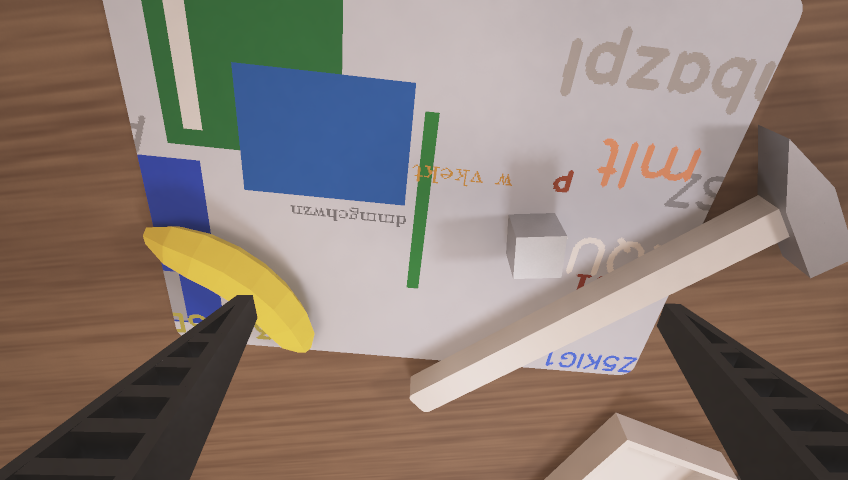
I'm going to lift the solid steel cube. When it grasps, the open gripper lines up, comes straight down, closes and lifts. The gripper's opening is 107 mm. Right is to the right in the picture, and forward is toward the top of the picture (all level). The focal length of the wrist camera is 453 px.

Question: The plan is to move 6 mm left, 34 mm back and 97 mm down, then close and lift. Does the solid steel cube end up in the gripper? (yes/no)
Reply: no
